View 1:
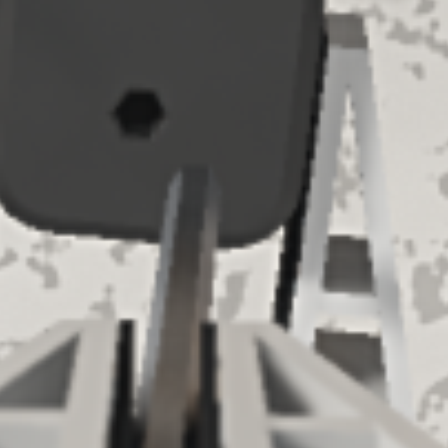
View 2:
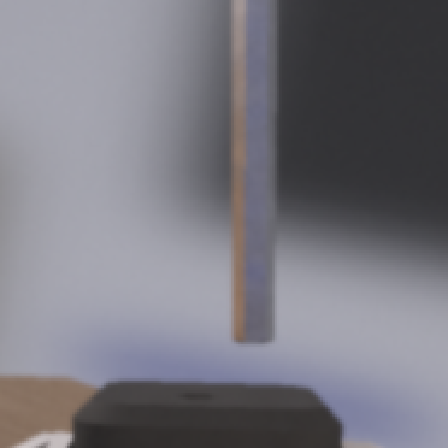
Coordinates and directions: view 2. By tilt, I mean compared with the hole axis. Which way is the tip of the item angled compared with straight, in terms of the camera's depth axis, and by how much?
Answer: Away from the camera, 4°
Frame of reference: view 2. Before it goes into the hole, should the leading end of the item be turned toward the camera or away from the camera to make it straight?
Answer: toward
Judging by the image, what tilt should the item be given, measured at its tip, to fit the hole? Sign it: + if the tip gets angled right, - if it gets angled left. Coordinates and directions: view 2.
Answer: -2°
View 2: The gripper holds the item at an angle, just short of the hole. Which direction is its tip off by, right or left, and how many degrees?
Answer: Right, 2 degrees
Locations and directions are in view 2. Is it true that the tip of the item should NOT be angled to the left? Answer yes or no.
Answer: no
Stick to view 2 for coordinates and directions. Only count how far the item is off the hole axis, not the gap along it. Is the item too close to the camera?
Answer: Yes.
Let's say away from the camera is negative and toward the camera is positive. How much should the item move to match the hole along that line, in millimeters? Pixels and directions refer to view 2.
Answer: -5 mm
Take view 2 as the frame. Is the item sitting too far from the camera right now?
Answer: No
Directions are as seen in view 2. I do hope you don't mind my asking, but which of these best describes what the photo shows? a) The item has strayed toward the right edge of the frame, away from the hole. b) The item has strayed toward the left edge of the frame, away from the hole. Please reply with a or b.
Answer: a
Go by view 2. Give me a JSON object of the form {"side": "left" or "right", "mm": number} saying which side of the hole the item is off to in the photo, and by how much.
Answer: {"side": "right", "mm": 6}
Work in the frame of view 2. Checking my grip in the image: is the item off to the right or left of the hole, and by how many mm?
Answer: Right, 6 mm
